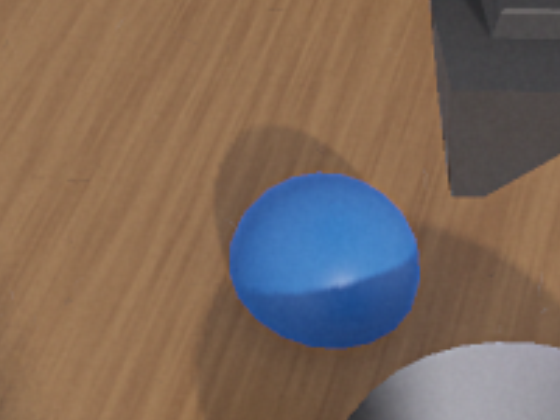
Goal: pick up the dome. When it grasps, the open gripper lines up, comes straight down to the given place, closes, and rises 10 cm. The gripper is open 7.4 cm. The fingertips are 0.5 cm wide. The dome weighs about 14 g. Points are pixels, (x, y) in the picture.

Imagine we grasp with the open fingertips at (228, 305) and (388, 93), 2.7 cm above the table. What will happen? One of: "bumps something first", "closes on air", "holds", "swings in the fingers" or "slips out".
closes on air
